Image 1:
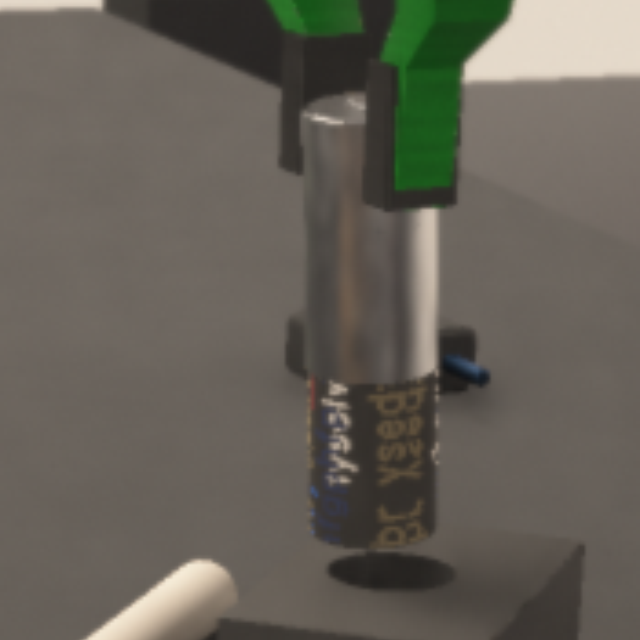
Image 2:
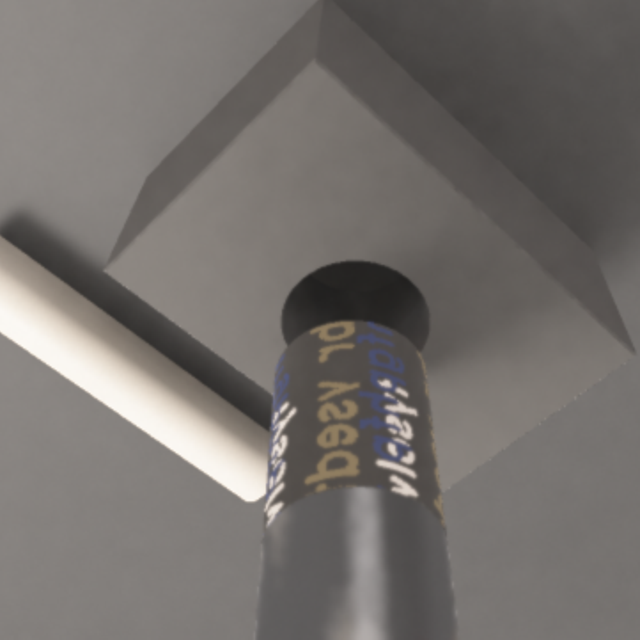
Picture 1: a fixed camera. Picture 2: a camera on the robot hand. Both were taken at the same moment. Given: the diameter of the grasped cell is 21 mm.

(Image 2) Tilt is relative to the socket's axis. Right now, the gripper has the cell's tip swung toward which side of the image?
Left

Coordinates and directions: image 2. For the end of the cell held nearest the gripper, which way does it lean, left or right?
right

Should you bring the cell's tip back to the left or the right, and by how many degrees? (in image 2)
The right, 2°

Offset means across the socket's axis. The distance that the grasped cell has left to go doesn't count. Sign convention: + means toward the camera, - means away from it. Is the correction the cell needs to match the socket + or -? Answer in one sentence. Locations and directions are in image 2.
The correction is +.

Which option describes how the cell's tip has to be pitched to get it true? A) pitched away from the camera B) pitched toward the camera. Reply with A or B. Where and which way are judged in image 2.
A

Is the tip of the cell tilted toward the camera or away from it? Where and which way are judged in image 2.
toward

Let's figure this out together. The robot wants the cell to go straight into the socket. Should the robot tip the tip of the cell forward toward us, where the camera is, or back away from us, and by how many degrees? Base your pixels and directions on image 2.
Back away from us, 4 degrees.
